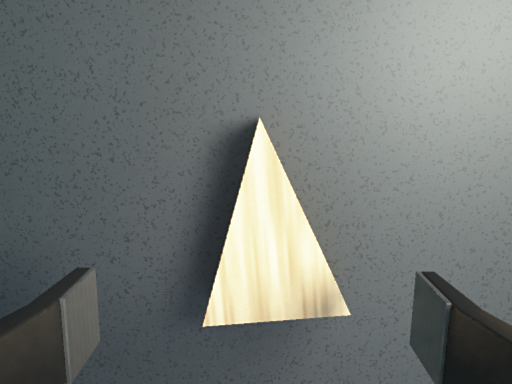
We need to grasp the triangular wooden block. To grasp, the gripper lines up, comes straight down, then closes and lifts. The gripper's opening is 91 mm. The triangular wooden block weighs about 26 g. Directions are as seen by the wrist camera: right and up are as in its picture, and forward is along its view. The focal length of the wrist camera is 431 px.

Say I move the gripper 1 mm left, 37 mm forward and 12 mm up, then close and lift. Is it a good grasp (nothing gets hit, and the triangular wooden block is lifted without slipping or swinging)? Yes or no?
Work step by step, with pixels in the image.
Open fingertips: [130, 248] and [373, 250]
Their height above the table: 11 mm
Way in: clear.
The fingers overlap it by 13 mm from their tips.
Width at the pads: 43 mm
Once gripped, the pads press on it about 20° from head-on.
Weight: about 26 g
Center of mass: [270, 246], 2 mm horizontally from the middle of where it's gripped
The pads can hold that.
Answer: Yes
